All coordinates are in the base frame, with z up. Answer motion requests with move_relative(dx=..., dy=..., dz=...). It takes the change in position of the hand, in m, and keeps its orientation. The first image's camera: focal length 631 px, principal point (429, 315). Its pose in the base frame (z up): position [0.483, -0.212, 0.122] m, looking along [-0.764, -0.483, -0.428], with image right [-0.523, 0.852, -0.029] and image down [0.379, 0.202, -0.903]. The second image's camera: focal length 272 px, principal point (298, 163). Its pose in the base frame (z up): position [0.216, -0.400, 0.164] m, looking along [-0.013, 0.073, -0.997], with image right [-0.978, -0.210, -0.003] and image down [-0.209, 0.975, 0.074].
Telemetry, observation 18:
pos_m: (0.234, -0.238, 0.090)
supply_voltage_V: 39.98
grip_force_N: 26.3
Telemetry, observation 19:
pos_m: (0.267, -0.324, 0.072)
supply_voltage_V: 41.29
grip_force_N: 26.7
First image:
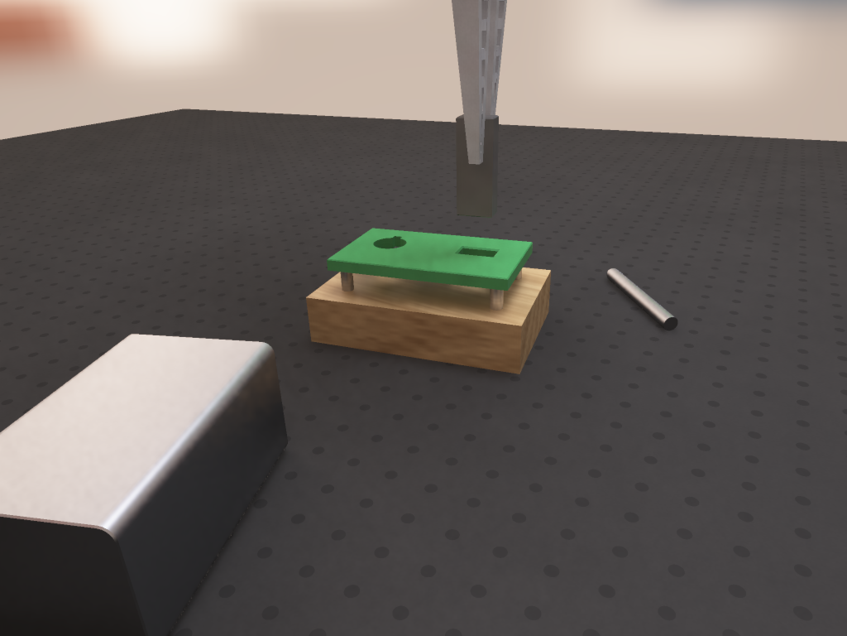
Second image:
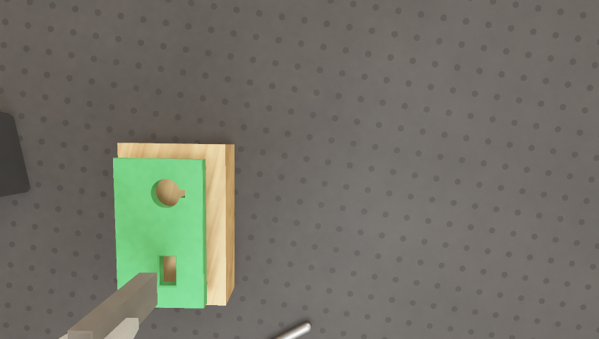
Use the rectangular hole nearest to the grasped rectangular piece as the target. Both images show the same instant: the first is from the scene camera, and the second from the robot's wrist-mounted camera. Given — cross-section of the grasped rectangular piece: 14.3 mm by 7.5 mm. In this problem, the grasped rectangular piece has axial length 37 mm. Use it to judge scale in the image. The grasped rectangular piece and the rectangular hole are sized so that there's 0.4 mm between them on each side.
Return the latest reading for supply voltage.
41.29 V
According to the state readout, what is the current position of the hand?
(0.267, -0.324, 0.072)
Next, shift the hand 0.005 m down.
move_relative(dx=0.000, dy=0.000, dz=-0.005)
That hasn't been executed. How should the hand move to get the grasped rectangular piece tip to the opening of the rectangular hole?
move_relative(dx=0.000, dy=0.000, dz=-0.016)
